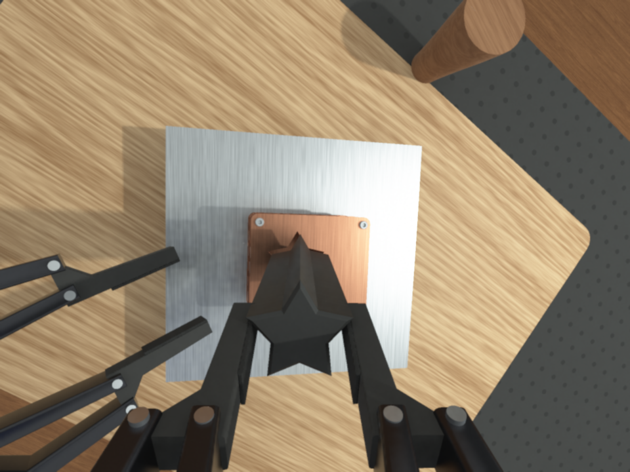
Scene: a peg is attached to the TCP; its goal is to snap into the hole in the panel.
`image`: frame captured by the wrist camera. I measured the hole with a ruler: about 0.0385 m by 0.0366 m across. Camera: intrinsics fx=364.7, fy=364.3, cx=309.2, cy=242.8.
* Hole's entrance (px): x=296, y=260
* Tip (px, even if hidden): x=300, y=262
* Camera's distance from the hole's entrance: 24.6 cm
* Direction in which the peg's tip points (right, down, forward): [-0.02, -0.16, 0.99]
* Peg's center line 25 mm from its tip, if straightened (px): x=308, y=269
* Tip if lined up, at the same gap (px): x=301, y=264
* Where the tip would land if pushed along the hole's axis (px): x=295, y=258
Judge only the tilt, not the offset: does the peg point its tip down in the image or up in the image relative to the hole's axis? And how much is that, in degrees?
3 degrees up
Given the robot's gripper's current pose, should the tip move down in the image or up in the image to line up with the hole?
Down
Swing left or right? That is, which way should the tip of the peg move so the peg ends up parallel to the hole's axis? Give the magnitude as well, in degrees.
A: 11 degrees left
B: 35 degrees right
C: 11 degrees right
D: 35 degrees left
A
